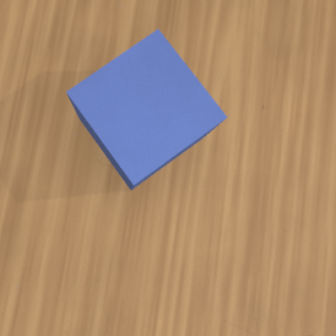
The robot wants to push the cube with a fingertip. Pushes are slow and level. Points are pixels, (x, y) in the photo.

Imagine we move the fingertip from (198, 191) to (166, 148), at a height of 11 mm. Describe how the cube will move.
It slides along with almost no turn.
